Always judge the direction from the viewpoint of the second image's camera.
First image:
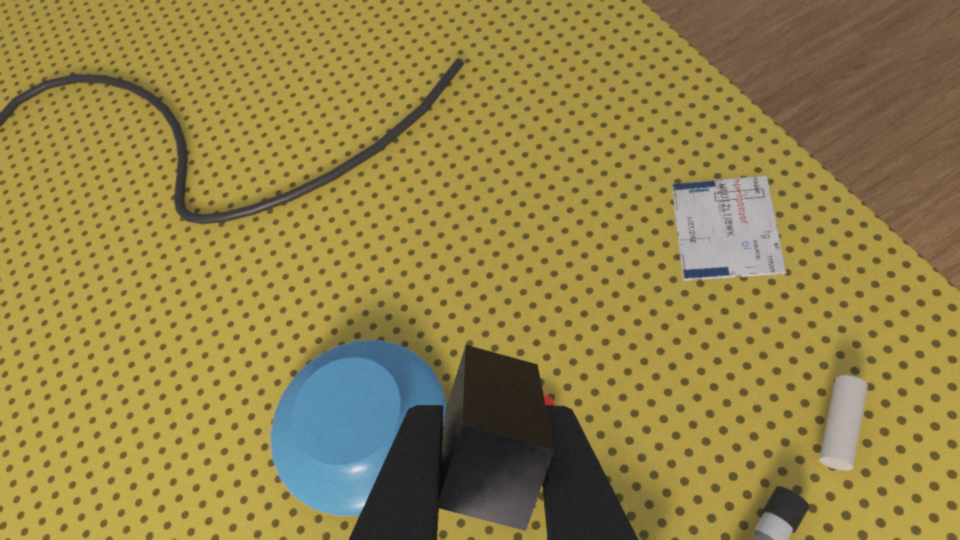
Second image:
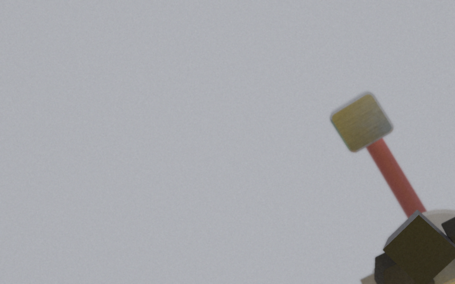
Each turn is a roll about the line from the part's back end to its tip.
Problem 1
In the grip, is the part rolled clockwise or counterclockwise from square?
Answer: Counterclockwise
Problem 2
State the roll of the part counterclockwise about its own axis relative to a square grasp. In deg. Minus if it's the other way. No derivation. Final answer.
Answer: +16
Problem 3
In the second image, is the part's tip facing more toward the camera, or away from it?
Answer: Toward
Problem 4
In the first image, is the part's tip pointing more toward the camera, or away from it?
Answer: Away
